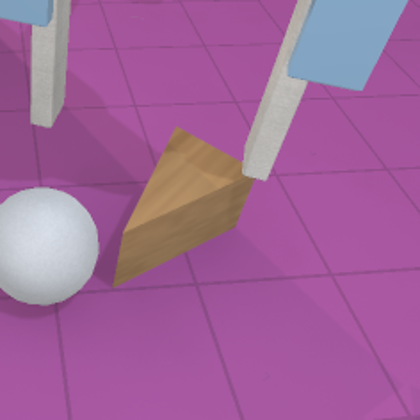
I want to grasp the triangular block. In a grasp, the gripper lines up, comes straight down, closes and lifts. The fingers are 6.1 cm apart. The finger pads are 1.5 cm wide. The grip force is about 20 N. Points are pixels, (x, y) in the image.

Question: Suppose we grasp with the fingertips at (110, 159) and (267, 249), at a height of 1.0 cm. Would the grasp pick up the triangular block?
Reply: Yes
